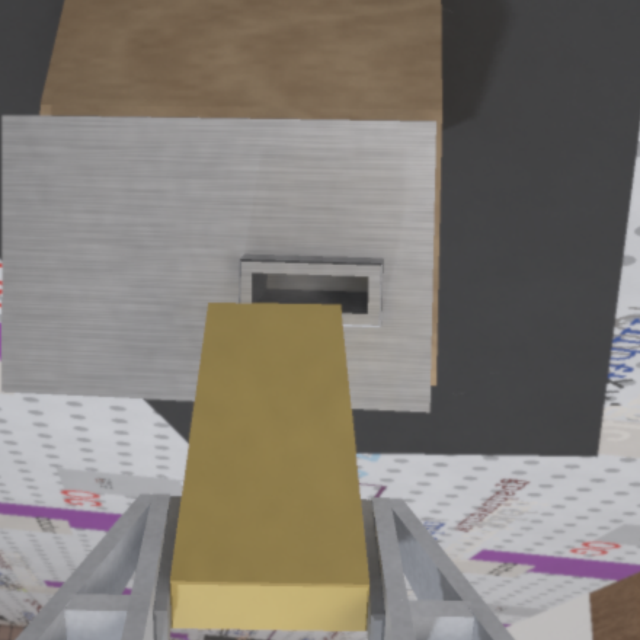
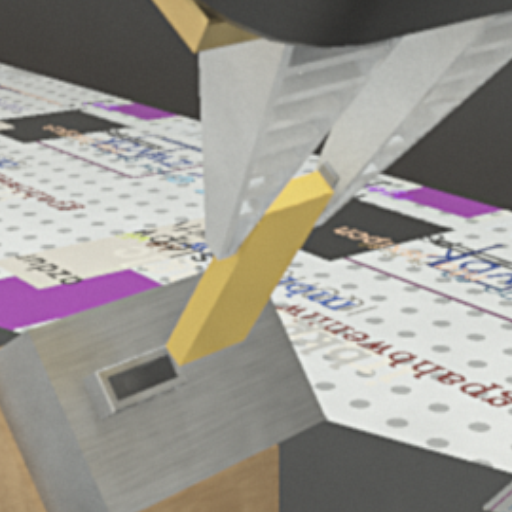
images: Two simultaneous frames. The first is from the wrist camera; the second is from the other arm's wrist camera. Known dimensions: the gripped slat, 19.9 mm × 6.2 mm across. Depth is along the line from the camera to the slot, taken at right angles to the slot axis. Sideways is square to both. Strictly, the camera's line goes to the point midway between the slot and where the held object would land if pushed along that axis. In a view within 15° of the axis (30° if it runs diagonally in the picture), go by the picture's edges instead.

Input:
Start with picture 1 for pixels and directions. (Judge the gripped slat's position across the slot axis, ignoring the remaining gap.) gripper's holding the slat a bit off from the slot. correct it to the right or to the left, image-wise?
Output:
to the right

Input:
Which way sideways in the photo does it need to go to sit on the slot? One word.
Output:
right

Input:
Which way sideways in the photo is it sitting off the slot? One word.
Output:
left

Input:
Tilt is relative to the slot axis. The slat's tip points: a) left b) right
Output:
a

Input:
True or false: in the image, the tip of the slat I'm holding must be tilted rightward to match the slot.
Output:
True

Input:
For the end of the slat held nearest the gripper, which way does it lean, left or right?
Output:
right

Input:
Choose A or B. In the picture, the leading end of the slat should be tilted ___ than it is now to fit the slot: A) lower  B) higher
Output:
A

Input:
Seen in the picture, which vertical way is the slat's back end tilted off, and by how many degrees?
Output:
Down, 19°

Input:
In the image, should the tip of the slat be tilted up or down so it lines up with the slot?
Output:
down
